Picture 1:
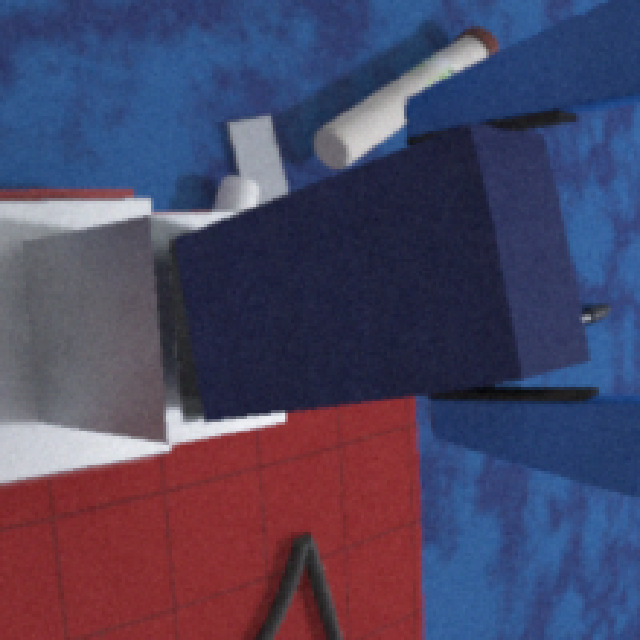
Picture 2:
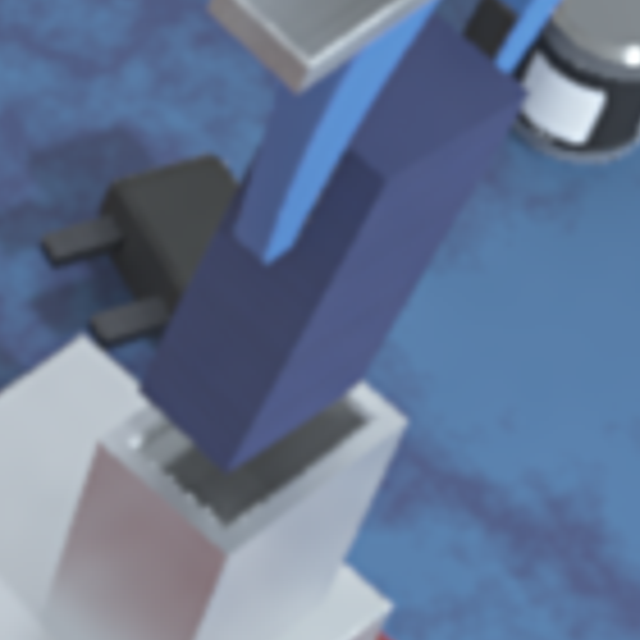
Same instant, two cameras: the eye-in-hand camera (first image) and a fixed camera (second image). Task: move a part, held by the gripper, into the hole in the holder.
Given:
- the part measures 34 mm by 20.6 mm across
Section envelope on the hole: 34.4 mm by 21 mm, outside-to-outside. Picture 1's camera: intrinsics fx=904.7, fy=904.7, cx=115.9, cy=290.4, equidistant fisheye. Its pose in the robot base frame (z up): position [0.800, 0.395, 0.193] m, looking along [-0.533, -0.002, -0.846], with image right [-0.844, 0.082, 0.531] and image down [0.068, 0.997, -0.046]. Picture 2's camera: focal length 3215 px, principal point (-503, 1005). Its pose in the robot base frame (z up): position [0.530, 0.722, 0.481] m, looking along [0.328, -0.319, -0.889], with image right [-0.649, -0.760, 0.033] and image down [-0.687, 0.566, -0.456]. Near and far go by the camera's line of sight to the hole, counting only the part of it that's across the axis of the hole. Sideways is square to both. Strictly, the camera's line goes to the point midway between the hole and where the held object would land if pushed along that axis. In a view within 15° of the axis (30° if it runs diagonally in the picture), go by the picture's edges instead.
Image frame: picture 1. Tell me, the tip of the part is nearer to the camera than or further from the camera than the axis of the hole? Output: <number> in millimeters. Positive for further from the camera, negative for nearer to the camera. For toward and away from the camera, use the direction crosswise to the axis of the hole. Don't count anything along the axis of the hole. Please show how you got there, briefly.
Picture 1: tip at (231, 324), hole at (221, 323)
Picture 2: tip at (247, 388), hole at (253, 430)
Let g be the gap along the axis, d the offset away from picture 1's camera, and s the offset downward in picture 1
s ≈ 0.4 mm
In picture 1 it looks 1.8 mm out along the axis: 0.63 g + 0.78 d = 1.8
In picture 2 it looks 6.0 mm out along the axis: 0.64 g - 0.39 d - 0.66 s = 6.0
Solving: g = 7.5 mm, d = -3.8 mm
Final answer: -3.8

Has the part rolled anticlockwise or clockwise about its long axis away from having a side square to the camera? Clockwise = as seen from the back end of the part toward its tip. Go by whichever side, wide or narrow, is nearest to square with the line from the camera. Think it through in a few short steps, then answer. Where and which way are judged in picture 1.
Across its tip, its midline runs from (216, 236) to (246, 414)
Square to the camera, that would run from (209, 236) to (252, 413)
So it's rolled about 5° clockwise
Final answer: Clockwise

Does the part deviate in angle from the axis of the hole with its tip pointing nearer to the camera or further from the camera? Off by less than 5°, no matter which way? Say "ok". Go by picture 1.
ok

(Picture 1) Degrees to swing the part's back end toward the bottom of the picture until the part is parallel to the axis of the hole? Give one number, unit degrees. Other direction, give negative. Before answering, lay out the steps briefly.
Tip at (231, 324)
50 mm back along its center line: (448, 270)
If it were straight, that would be at (447, 318)
The difference has a component of 48.9 px toward the top of the picture
At about 6.84 px/mm, that's 48.9 / 6.84 = 7.1 mm
Its back end leans asin(7.1 / 50) = 8° that way, so its tip points toward the bottom of the picture
Final answer: +8
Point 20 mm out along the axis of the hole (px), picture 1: (291, 321)
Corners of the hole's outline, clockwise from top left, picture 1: (171, 237), (254, 234), (267, 402), (185, 418)
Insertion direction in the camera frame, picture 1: [-0.53, 0.05, 0.85]
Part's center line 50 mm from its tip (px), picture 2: (367, 168)
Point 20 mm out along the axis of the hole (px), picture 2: (283, 353)
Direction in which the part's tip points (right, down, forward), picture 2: [-0.17, 0.50, 0.85]
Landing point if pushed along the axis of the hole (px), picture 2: (236, 417)
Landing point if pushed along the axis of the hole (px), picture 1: (207, 325)
